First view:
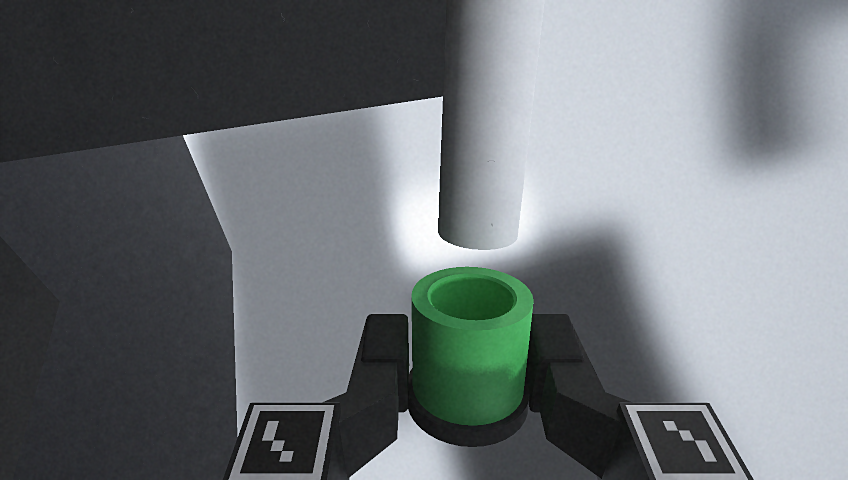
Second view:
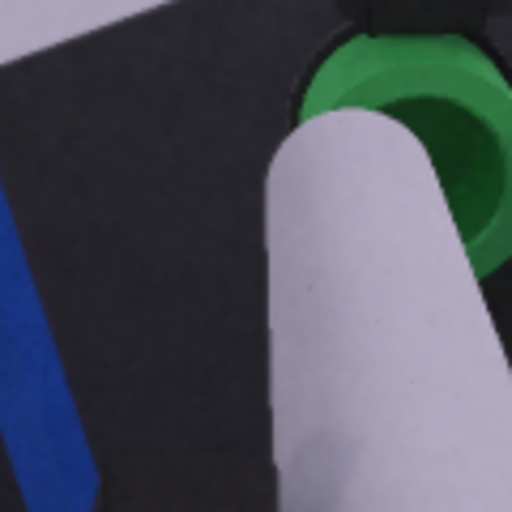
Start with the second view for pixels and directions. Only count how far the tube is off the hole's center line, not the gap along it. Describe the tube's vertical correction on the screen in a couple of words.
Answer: Move it down

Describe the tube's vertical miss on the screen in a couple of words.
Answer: Too far up

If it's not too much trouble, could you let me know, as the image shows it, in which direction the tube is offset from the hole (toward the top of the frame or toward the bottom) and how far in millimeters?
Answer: Toward the top of the frame, 1.6 mm

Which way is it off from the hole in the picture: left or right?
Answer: Left
